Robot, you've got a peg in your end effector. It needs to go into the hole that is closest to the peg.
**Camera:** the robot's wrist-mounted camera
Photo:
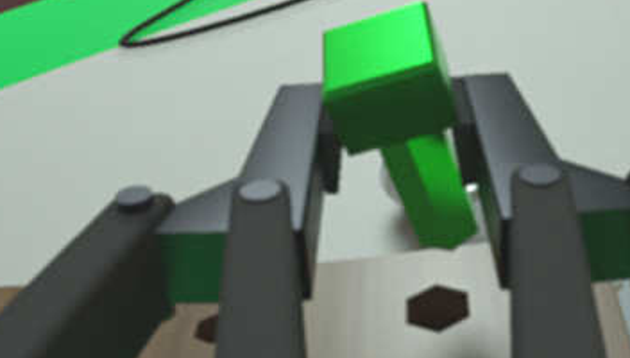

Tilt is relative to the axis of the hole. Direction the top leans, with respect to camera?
Toward the camera.
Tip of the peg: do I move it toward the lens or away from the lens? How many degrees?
Toward the lens, 10°
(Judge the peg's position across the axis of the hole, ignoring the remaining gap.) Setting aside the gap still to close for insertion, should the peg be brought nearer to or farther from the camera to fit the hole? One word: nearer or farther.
nearer
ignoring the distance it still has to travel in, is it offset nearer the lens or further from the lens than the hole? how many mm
further from the lens, 3 mm
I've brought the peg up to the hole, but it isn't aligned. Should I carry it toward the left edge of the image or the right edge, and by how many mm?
The left edge, 4 mm
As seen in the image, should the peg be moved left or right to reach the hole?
Left
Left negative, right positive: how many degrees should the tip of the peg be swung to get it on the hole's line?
-9°
